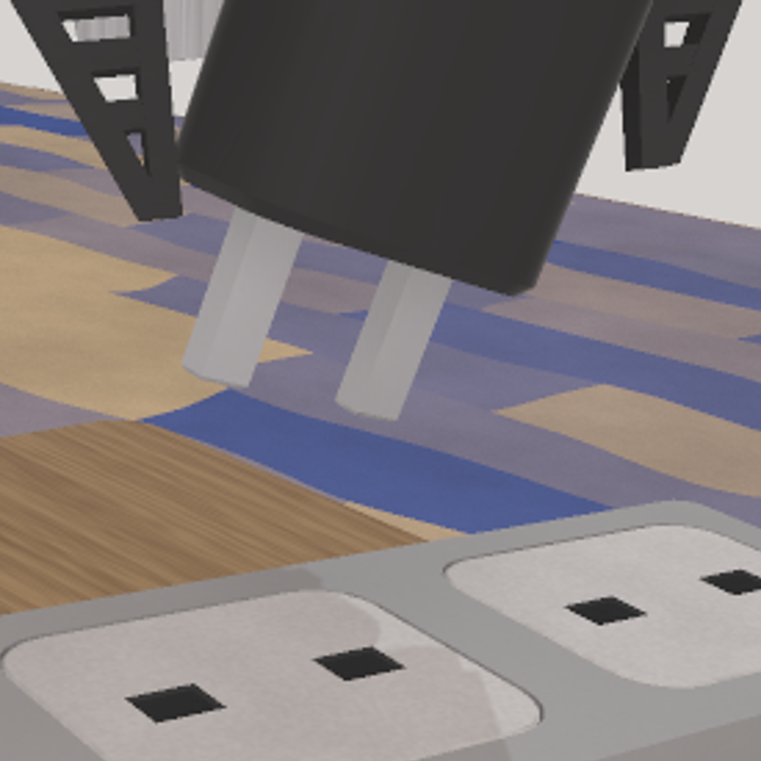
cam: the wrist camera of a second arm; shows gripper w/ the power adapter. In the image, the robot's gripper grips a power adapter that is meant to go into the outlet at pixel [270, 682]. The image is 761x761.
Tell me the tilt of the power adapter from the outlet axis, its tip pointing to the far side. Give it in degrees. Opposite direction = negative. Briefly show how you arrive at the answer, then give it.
If it were straight, the power adapter would be seen about 74° from end-on
It's seen about 81° from end-on
Its tail end leans 81 - 74 = 7° to the far side, so its tip points to the near side
So: -7
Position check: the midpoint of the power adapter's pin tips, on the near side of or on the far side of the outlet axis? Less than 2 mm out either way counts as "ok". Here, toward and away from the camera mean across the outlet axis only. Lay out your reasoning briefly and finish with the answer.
Tip at [291, 397], outlet at [270, 682]
Gap along the axis ≈ 19.4 mm
Pushed straight in, it lands at [272, 562]
Its miss has a component of 118.3 px to the far side
Scale that way ≈ 3.73 px/mm
Offset = 118.3 / 3.73 = 31.7 mm
So: far side
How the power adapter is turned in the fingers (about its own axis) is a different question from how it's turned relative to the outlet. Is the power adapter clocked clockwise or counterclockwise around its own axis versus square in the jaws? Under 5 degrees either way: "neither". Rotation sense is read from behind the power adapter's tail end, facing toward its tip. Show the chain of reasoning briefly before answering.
Across its tip, its midline runs from [189, 374] to [384, 418]
Square in the fingers, that would run from [169, 358] to [408, 435]
So it's rolled about 25° counterclockwise
So: counterclockwise
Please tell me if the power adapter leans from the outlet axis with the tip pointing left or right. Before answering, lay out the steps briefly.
Tip at [291, 397]
30 mm back along its center line: [393, 123]
If it were straight, that would be at [325, 110]
The difference has a component of 70.5 px right
At about 9.82 px/mm, that's 70.5 / 9.82 = 7.2 mm
Its tail end leans asin(7.2 / 30) = 14° that way, so its tip points left
So: left
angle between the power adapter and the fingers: 26 degrees
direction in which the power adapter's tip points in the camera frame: [-0.32, 0.89, 0.32]
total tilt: 15 degrees
